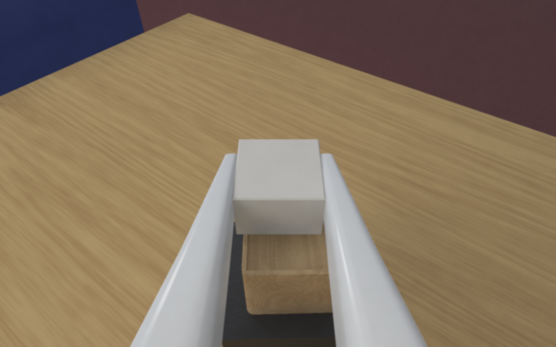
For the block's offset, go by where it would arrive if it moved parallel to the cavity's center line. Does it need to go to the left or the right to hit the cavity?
right
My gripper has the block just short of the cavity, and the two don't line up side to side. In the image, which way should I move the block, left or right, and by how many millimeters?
Right, 5.8 mm
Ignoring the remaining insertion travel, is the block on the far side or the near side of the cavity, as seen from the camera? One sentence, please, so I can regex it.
It is on the far side.
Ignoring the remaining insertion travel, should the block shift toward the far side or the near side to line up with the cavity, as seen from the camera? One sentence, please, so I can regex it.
It should shift toward the near side.
